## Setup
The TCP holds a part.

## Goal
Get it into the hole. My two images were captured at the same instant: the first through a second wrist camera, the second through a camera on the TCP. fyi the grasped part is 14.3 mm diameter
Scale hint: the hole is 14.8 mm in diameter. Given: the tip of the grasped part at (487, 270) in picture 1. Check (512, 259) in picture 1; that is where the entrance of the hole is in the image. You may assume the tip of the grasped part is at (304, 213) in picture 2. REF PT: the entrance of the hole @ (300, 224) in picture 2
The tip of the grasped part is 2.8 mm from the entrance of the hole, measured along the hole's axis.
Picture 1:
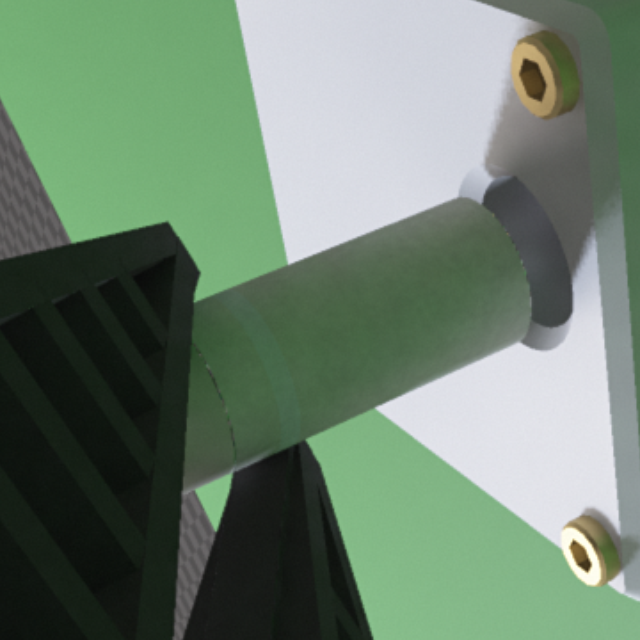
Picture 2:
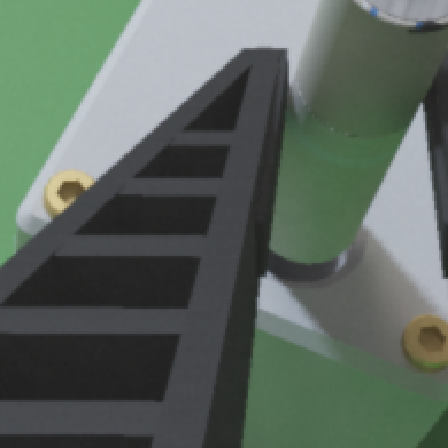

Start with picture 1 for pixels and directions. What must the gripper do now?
It's lined up and straight, so guide it straight in.
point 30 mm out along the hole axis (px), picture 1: (222, 382)
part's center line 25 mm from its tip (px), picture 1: (245, 373)
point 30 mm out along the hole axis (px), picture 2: (354, 96)
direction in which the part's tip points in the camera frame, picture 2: [-0.23, 0.65, 0.72]
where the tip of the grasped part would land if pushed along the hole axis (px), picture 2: (300, 223)
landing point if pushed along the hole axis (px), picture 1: (512, 259)
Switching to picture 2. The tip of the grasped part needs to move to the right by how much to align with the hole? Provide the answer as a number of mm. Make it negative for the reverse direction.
0.1
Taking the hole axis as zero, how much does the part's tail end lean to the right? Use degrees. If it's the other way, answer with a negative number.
0
